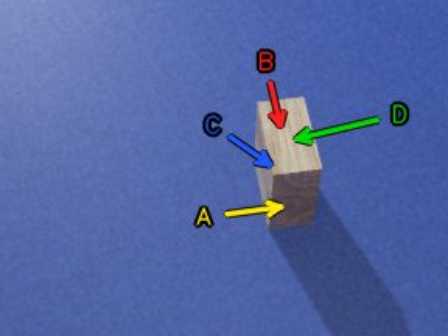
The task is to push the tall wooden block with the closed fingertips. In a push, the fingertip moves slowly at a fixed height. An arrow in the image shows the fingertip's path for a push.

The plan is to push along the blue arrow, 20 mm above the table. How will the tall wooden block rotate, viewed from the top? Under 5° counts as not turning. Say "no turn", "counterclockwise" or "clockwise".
clockwise
